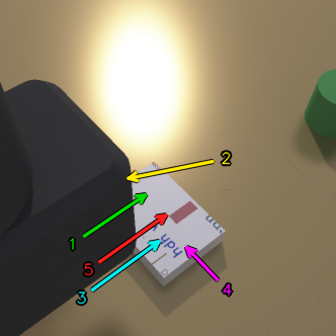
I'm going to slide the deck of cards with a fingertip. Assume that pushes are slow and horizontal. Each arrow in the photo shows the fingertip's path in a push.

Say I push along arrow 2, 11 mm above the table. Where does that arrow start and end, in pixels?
From [212, 161] to [128, 178]

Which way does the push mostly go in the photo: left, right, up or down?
left

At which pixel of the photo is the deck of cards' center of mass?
[158, 220]

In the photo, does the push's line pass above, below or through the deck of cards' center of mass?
Above it

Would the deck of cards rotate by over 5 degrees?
Yes
